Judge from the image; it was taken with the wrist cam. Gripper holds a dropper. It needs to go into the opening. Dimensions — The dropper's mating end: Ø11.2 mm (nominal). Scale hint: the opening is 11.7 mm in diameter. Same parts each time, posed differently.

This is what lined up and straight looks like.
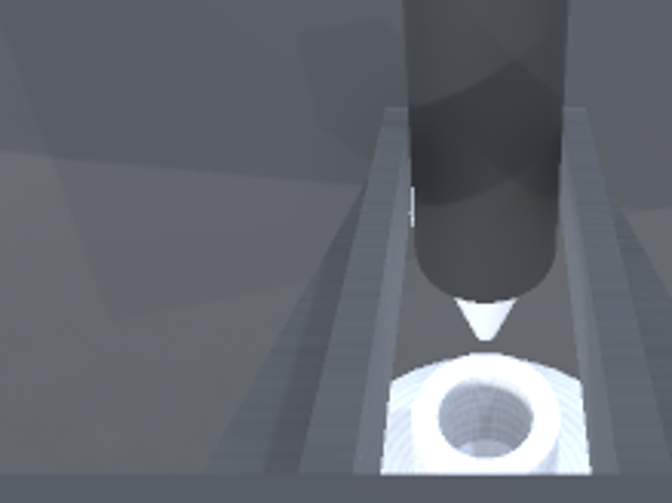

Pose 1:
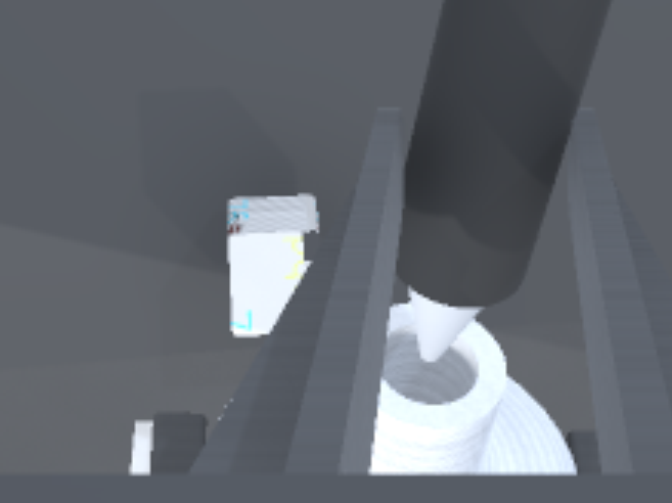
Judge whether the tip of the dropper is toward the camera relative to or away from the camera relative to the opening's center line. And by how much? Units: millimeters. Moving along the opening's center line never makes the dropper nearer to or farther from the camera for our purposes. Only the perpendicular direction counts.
0 mm
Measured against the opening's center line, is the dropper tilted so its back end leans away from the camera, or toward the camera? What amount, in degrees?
0°
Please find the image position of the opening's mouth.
(428, 363)
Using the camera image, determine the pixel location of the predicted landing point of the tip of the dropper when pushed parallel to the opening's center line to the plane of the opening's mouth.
(427, 364)

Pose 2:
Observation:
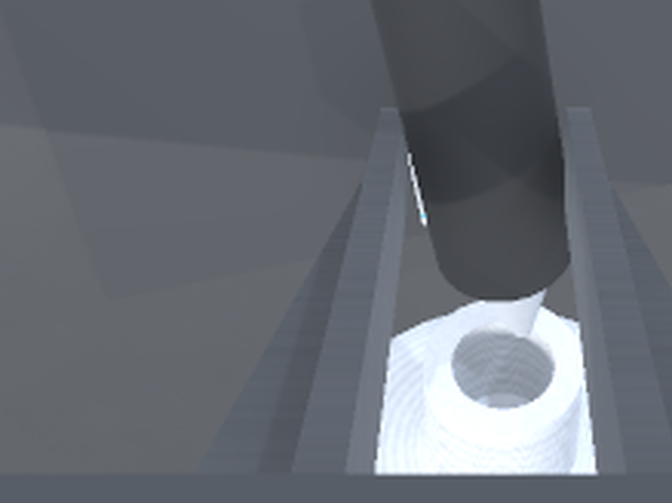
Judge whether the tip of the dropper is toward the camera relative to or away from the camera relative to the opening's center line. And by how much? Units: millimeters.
Away, 4 mm
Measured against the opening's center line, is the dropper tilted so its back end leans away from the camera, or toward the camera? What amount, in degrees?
Toward, 1°
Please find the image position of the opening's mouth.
(503, 364)
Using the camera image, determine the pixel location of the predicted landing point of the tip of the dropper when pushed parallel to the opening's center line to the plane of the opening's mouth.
(522, 334)

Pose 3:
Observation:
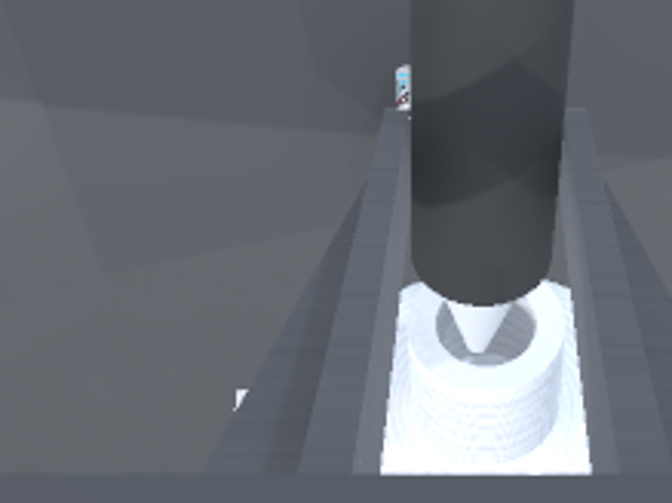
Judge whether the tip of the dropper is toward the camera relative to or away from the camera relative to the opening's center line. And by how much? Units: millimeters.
Toward, 4 mm
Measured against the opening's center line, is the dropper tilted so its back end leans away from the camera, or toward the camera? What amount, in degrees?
Away, 4°
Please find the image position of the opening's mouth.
(486, 323)
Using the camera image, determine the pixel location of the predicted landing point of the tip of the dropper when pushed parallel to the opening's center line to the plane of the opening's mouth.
(477, 351)

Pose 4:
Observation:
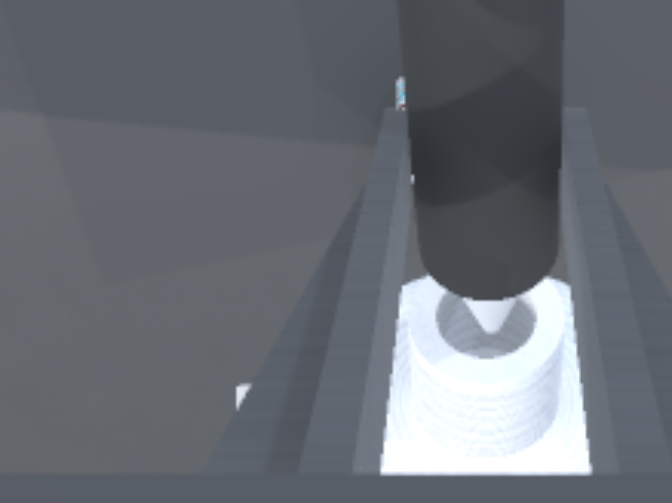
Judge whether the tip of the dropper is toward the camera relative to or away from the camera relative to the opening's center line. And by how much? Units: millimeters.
Toward, 2 mm
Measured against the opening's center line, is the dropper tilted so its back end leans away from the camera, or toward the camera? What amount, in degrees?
Toward, 2°
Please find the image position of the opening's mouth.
(486, 316)
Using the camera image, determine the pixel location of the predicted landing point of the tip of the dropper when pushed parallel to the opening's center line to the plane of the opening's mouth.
(491, 329)

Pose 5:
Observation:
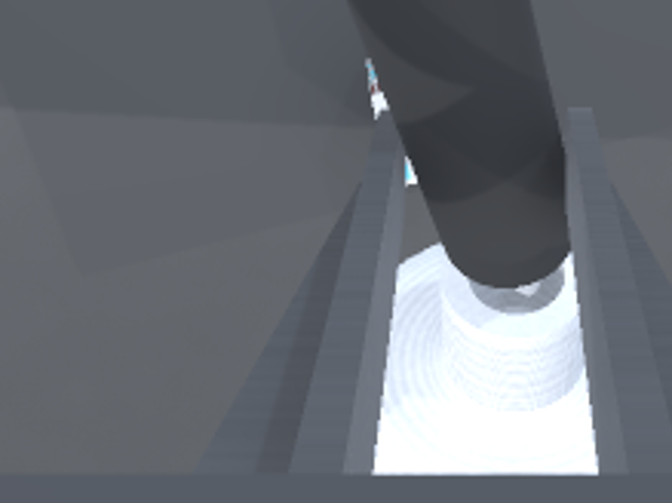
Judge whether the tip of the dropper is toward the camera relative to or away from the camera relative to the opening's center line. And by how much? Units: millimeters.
Toward, 4 mm
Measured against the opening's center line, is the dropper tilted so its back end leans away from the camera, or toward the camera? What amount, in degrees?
Toward, 11°
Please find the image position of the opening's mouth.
(516, 273)
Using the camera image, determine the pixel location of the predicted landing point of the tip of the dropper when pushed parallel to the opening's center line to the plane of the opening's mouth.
(528, 301)

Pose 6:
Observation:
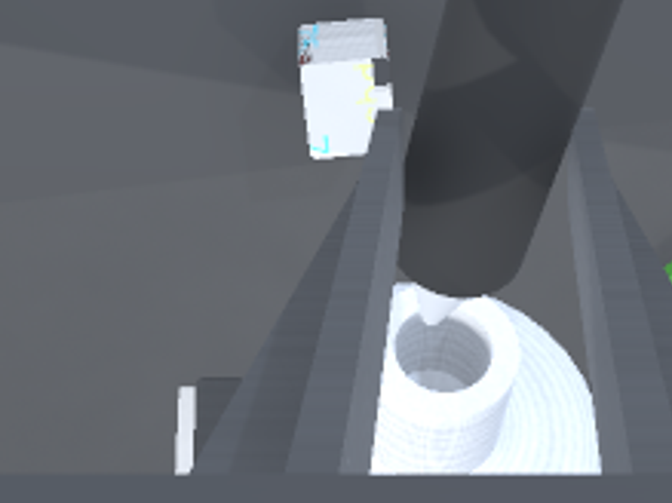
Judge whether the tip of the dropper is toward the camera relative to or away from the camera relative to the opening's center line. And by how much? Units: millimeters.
Toward, 1 mm
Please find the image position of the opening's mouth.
(443, 348)
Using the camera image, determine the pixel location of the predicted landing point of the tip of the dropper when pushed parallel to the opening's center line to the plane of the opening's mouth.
(425, 349)

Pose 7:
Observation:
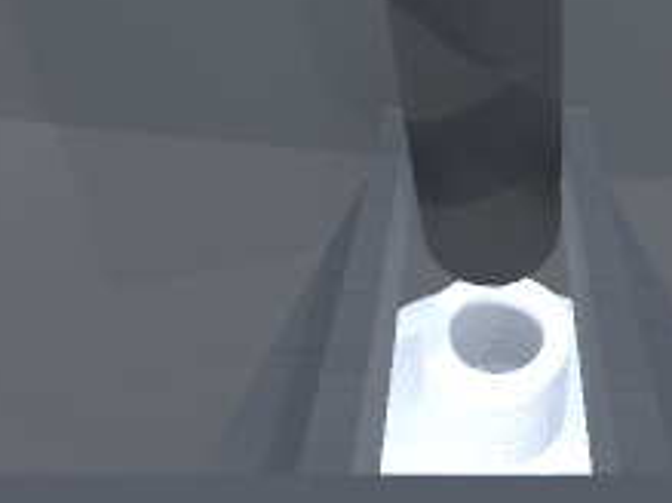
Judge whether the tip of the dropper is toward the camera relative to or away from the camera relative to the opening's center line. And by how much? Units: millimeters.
0 mm
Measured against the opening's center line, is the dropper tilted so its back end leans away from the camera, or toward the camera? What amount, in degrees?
Toward, 13°
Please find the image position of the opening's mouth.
(496, 333)
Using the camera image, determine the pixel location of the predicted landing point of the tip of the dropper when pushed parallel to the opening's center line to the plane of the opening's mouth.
(495, 334)
